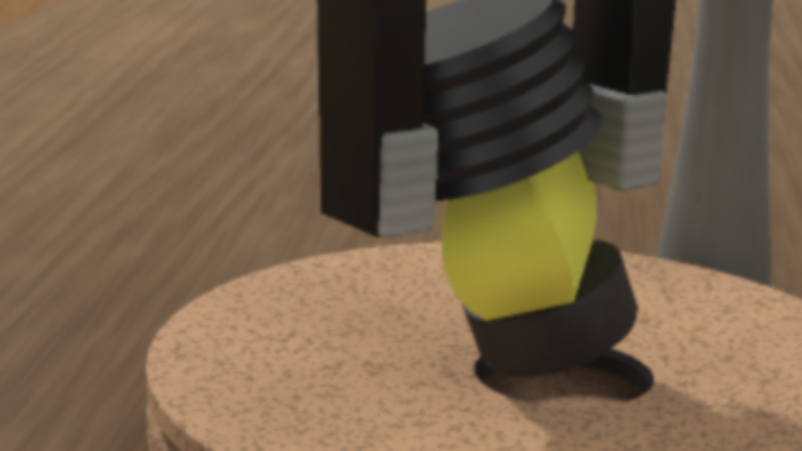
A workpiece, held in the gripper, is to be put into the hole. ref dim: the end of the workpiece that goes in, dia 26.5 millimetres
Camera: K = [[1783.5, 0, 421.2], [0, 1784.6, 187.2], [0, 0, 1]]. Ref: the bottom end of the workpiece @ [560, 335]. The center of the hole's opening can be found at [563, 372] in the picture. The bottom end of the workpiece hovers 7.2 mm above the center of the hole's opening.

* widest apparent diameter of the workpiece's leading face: 156 px
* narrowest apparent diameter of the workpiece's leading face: 65 px
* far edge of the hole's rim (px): [565, 342]
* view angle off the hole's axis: 68°
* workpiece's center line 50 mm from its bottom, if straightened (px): [579, 27]
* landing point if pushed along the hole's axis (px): [558, 377]

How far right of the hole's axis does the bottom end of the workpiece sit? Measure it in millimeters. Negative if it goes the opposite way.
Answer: -0.8

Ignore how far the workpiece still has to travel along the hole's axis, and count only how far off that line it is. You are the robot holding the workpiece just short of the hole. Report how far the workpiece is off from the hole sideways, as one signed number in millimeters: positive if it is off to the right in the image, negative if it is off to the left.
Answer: -0.8 mm

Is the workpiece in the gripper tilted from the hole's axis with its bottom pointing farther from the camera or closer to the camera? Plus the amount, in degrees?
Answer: farther, 6°

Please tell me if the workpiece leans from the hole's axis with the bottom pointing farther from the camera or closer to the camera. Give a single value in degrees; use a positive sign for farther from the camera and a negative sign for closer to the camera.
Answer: +6

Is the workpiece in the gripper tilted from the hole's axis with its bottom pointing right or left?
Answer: right

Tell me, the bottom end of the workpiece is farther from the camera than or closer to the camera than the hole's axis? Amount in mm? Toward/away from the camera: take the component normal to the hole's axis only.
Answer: closer, 2.3 mm

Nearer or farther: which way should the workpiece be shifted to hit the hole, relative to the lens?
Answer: Farther
